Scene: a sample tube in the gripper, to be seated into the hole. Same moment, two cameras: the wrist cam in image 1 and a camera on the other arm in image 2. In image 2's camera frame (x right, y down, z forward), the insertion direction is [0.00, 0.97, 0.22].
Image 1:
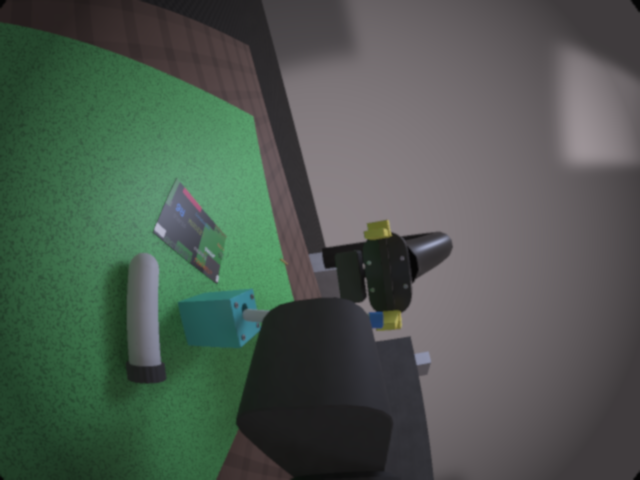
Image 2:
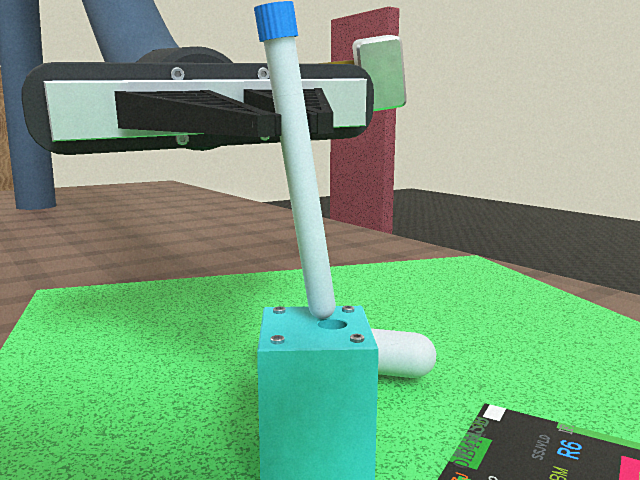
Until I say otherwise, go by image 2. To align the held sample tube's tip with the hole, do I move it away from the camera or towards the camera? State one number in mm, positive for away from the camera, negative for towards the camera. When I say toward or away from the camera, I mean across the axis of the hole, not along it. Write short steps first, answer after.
Image 2: tip at (323, 317), hole at (332, 323)
Image 1: tip at (242, 314), hole at (245, 309)
Let g be the gap along the axis, d the offset away from image 2's camera, and s the offset to the right in image 2
s ≈ -2.7 mm
In image 2 it looks 2.0 mm out along the axis: 0.93 g + 0.36 d = 2.0
In image 1 it looks -1.8 mm out along the axis: 0.88 g - 0.47 d - 0.09 s = -1.8
Solving: g = 0.3 mm, d = 4.9 mm
So: -4.9
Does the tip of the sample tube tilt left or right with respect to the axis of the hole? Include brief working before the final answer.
Tip at (323, 317)
50 mm back along its center line: (299, 163)
If it were straight, that would be at (324, 160)
The difference has a component of 25.1 px left
At about 3.35 px/mm, that's 25.1 / 3.35 = 7.5 mm
Its back end leans asin(7.5 / 50) = 9° that way, so its tip points right
So: Right
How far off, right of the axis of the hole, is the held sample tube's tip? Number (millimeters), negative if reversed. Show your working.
Tip at (323, 317), hole at (332, 323)
Gap along the axis ≈ 0.3 mm
Pushed straight in, it lands at (323, 318)
Its miss has a component of 8.4 px left
Scale that way ≈ 3.15 px/mm
Offset = 8.4 / 3.15 = 2.7 mm
So: -2.7
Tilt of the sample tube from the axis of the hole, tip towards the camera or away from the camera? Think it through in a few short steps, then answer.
If it were straight, the sample tube would be seen about 70° from end-on
It's seen about 65° from end-on
Its back end leans 70 - 65 = 5° towards the camera, so its tip points away from the camera
So: Away
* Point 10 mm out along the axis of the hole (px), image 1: (257, 308)
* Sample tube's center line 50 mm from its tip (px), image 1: (314, 319)
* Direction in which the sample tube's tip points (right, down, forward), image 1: [-1.00, 0.00, 0.10]
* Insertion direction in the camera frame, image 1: [-0.97, 0.15, 0.17]
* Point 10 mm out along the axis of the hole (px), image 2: (332, 293)
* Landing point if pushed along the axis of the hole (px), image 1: (242, 314)
